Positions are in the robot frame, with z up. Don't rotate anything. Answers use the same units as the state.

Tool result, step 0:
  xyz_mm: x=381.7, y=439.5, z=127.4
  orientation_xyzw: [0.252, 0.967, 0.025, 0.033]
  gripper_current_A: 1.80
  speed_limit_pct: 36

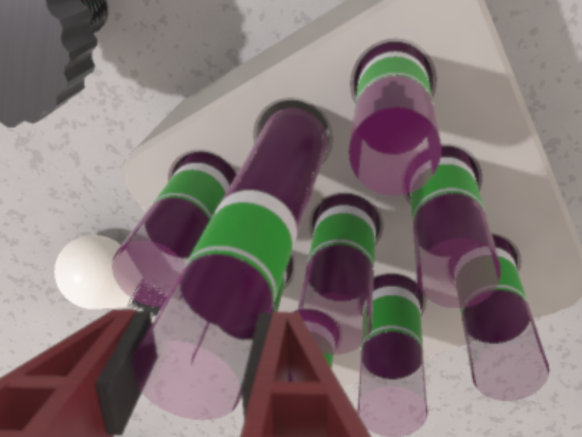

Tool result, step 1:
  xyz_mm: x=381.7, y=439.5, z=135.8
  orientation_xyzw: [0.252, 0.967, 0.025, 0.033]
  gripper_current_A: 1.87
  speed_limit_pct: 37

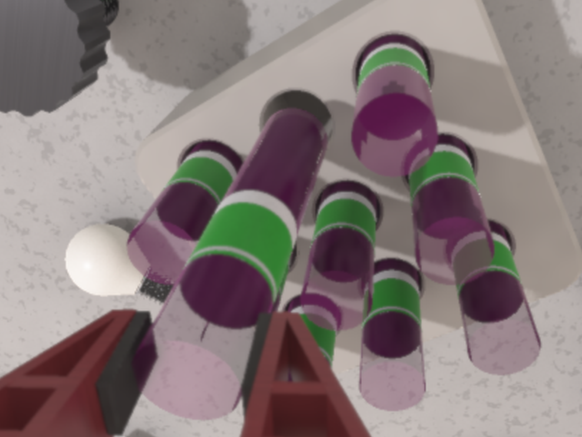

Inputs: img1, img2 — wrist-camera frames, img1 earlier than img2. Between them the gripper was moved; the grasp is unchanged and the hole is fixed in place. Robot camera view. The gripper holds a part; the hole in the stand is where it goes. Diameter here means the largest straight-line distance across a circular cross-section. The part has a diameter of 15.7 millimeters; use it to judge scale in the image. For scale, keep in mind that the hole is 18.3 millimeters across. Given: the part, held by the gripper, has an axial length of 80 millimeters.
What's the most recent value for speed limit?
37%
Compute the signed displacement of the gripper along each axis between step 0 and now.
x=0.0, y=0.0, z=8.4
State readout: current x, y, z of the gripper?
x=381.7, y=439.5, z=135.8
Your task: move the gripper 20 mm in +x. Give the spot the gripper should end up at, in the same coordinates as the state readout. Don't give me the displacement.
x=401.7, y=439.5, z=135.8
